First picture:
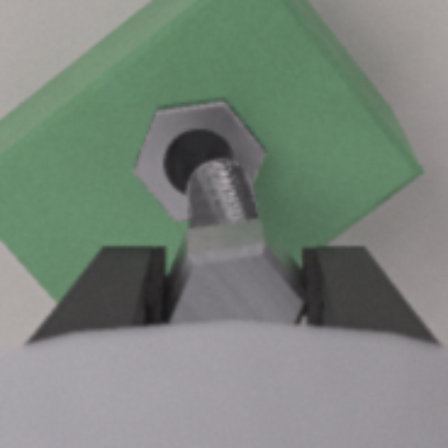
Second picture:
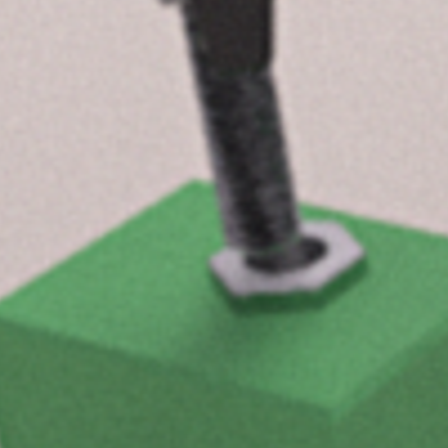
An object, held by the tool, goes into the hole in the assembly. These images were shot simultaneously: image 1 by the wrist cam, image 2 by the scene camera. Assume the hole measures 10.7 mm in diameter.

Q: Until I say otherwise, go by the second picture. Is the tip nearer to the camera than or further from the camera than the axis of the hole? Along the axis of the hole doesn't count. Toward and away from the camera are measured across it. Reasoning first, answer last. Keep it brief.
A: The second picture: tip at (264, 235), hole at (286, 254)
The first picture: tip at (219, 190), hole at (199, 163)
Let g be the gap along the axis, d the offset away from the second picture's camera, and s the offset to the right in the second picture
s ≈ -2.2 mm
In the second picture it looks 2.6 mm out along the axis: 0.89 g + 0.45 d = 2.6
In the first picture it looks 3.1 mm across the axis (right is positive): -0.99 d + 0.11 s = 3.1
Solving: g = 4.6 mm, d = -3.4 mm
Final answer: Nearer
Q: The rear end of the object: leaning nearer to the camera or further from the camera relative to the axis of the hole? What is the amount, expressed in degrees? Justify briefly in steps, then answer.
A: Tip at (264, 235)
20 mm back along its center line: (236, 89)
If it were straight, that would be at (240, 85)
The difference has a component of 2.7 px nearer to the camera
At about 3.29 px/mm, that's 2.7 / 3.29 = 0.8 mm
Its rear end leans asin(0.8 / 20) = 2° that way, so its tip points further from the camera
Final answer: Nearer, 2°
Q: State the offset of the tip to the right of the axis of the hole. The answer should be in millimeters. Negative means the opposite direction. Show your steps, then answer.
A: Tip at (264, 235), hole at (286, 254)
Gap along the axis ≈ 4.7 mm
Pushed straight in, it lands at (269, 269)
Its miss has a component of 18.4 px to the left
Scale that way ≈ 8.22 px/mm
Offset = 18.4 / 8.22 = 2.2 mm
Final answer: -2.2
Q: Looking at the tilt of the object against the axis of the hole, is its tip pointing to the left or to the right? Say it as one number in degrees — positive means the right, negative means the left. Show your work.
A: Tip at (264, 235)
20 mm back along its center line: (236, 89)
If it were straight, that would be at (240, 85)
The difference has a component of 4.4 px to the left
At about 8.57 px/mm, that's 4.4 / 8.57 = 0.5 mm
Its rear end leans asin(0.5 / 20) = 1° that way, so its tip points to the right
Final answer: 1
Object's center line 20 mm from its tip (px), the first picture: (226, 239)
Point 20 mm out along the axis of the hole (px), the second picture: (262, 107)
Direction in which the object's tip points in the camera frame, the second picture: [0.10, 0.89, 0.45]
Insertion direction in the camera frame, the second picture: [0.09, 0.91, 0.41]
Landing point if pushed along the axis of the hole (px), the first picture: (219, 180)
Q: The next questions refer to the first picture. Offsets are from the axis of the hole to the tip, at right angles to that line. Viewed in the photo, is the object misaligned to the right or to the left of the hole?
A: Right
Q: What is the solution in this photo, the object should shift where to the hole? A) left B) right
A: A
